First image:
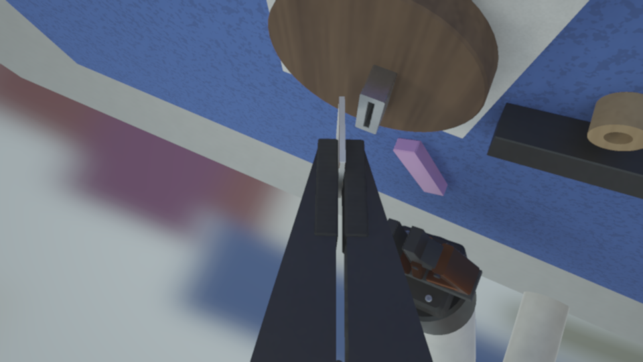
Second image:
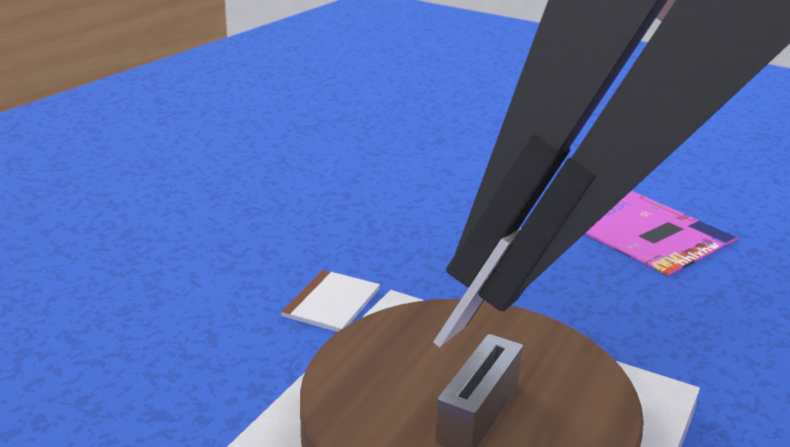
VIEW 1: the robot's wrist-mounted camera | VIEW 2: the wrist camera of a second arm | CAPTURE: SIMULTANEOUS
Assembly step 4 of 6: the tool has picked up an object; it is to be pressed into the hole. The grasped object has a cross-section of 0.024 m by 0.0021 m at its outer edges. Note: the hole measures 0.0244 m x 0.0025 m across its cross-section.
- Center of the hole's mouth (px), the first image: (368, 116)
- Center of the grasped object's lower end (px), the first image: (340, 117)
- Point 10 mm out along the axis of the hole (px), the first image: (359, 136)
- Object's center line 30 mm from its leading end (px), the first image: (340, 177)
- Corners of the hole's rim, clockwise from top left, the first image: (368, 101), (374, 104), (368, 128), (363, 126)
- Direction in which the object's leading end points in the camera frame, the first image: [0.02, -0.83, 0.55]
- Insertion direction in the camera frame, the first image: [0.40, -0.89, 0.22]
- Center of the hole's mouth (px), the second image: (482, 370)
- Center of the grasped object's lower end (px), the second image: (450, 333)
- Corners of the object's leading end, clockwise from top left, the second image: (432, 342), (461, 320), (467, 325), (439, 347)
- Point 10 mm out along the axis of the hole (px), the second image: (485, 338)
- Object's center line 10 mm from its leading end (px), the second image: (471, 303)
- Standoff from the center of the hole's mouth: 6.2 mm
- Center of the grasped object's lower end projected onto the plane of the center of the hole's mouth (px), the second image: (449, 353)
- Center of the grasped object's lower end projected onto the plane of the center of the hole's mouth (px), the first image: (345, 104)
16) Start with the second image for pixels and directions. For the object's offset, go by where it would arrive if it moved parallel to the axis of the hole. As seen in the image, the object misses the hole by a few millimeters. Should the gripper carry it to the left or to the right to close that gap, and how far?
To the right, 8.8 mm
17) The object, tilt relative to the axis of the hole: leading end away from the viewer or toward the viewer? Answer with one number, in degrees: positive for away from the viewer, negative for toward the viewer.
-11
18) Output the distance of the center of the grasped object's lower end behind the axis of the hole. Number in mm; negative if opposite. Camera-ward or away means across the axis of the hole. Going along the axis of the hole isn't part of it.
6.2
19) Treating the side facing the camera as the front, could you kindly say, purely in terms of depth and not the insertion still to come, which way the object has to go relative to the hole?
Toward the front
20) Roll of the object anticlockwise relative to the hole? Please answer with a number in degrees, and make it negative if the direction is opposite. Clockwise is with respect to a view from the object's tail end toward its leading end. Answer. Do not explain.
1
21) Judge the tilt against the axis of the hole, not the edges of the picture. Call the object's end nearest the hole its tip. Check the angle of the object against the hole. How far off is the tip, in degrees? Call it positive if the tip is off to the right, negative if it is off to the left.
-27°
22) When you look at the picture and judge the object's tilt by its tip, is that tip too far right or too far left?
The tip is too far left.
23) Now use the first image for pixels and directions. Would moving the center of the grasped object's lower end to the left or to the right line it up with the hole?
Right
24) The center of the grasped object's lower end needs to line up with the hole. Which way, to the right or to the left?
Right
